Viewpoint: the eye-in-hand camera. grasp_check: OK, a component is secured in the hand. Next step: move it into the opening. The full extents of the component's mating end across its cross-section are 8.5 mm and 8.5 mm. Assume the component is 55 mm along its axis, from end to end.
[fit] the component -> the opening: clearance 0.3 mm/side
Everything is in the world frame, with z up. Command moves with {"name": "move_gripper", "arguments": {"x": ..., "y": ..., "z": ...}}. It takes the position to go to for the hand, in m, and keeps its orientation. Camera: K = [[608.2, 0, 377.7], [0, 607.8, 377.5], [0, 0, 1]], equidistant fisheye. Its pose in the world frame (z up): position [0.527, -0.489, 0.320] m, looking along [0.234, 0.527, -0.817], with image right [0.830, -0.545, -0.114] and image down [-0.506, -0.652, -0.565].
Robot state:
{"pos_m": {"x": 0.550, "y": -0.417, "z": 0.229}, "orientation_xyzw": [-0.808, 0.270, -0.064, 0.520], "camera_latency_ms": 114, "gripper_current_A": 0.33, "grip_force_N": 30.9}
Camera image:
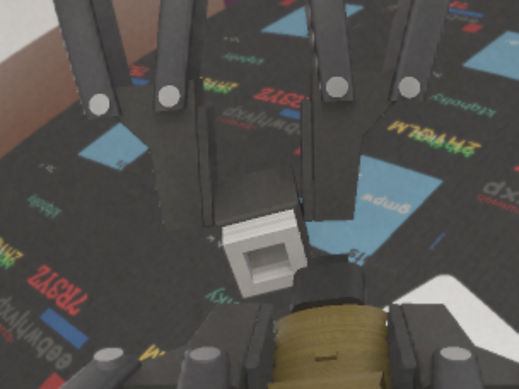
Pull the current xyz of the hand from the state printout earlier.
{"x": 0.550, "y": -0.417, "z": 0.229}
